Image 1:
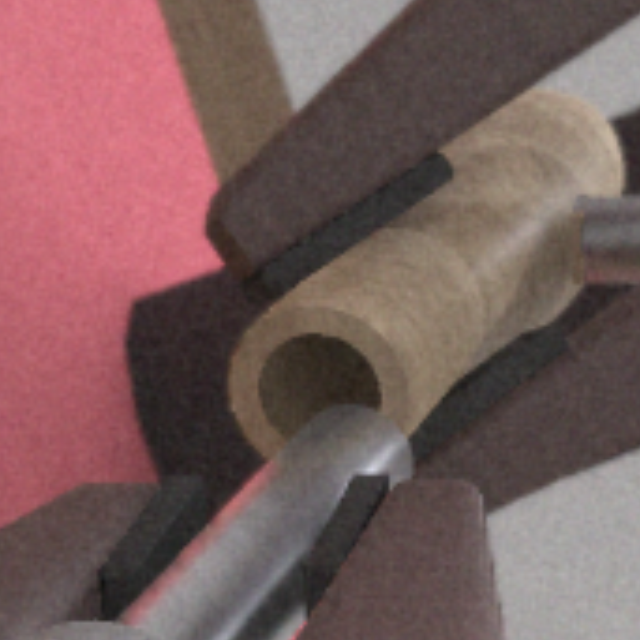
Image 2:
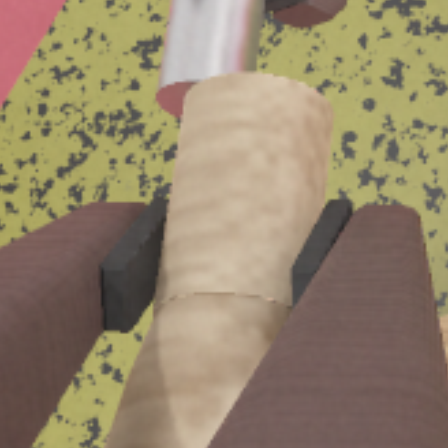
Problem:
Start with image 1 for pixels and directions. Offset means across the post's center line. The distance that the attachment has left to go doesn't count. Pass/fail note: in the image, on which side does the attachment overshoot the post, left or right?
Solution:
Left
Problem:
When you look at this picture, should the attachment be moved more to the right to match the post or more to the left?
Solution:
right
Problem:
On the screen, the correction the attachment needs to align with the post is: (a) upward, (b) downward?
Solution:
(b) downward
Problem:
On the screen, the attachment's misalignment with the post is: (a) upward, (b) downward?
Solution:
(a) upward
